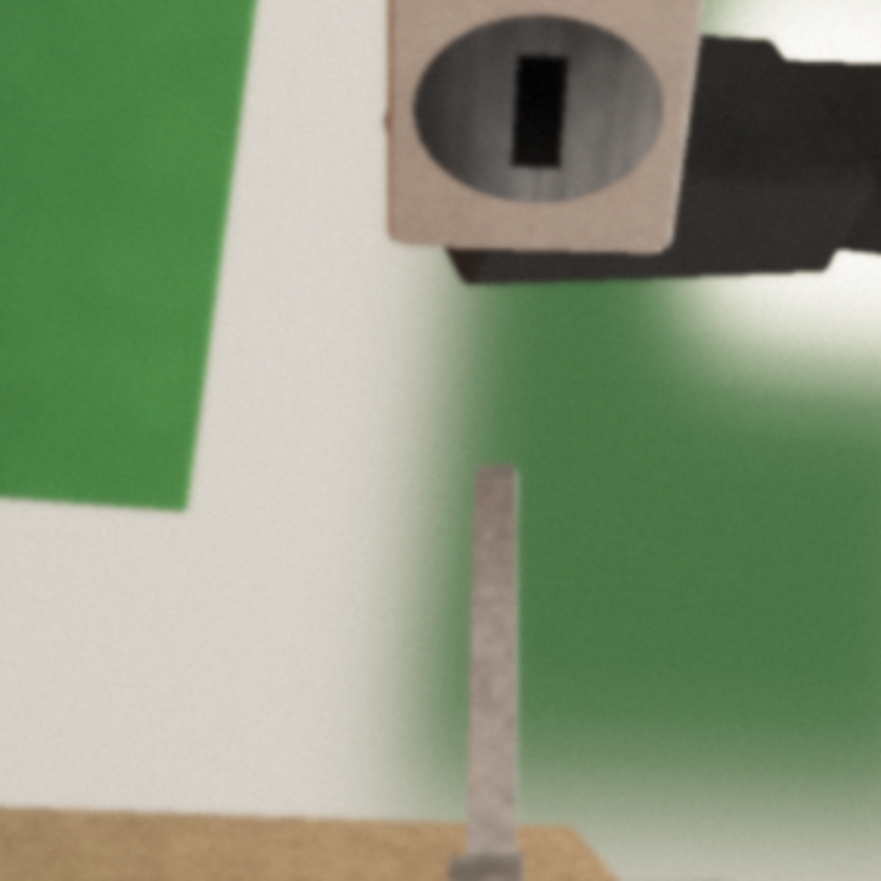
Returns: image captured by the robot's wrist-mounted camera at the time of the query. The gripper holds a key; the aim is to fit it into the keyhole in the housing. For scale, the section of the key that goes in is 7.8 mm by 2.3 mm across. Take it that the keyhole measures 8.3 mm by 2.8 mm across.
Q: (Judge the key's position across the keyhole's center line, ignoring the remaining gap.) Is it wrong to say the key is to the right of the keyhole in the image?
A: Yes

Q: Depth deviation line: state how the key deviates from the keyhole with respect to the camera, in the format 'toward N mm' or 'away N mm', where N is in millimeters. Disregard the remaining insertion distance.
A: away 24.7 mm

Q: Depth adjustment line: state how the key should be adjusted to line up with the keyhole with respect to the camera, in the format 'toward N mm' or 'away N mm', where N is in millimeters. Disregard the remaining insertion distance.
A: toward 24.7 mm

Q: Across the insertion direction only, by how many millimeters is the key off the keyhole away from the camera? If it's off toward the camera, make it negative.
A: +24.7 mm

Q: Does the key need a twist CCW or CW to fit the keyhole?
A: It needs a 4° twist CW.

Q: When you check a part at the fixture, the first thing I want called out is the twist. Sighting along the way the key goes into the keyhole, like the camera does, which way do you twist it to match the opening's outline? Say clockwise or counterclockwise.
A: clockwise

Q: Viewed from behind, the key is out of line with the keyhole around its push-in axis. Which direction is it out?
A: Counterclockwise
